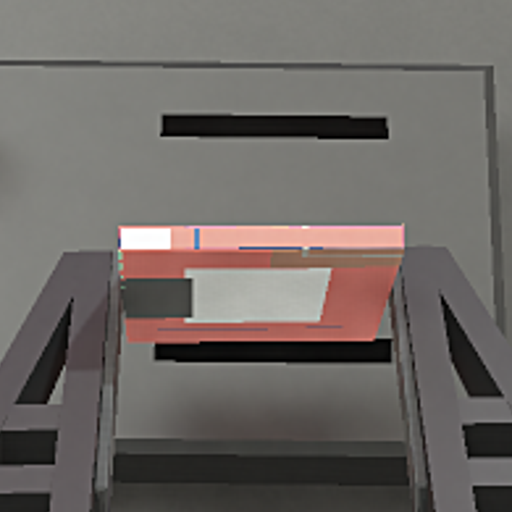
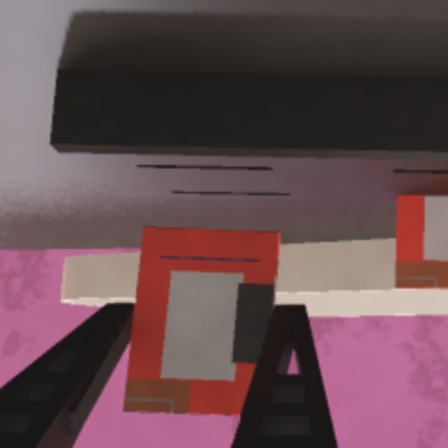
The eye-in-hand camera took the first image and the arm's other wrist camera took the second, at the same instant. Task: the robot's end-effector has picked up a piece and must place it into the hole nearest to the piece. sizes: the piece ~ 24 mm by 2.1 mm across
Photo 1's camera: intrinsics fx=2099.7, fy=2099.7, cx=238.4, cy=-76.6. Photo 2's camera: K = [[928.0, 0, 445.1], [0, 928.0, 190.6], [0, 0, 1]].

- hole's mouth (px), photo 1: (273, 350)
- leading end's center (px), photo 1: (250, 331)
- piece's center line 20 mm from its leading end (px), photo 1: (257, 276)
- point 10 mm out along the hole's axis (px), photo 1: (274, 322)
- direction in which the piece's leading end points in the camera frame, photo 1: [-0.02, 0.42, 0.91]
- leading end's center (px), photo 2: (212, 229)
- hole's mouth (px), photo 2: (205, 167)
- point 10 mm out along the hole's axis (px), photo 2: (201, 221)
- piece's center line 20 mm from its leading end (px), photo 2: (201, 343)
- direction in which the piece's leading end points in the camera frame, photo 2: [0.03, -0.97, 0.23]
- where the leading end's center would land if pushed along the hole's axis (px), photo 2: (216, 165)
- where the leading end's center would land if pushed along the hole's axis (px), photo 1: (250, 363)
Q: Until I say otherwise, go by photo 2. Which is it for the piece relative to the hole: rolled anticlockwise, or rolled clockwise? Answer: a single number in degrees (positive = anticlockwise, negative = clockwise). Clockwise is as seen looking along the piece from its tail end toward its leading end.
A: 1
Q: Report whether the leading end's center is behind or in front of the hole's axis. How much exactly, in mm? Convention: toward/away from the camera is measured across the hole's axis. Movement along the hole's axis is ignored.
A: in front, 1.9 mm
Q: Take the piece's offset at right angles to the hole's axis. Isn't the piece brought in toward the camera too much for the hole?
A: Yes
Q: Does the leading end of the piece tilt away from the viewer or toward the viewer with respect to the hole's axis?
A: away
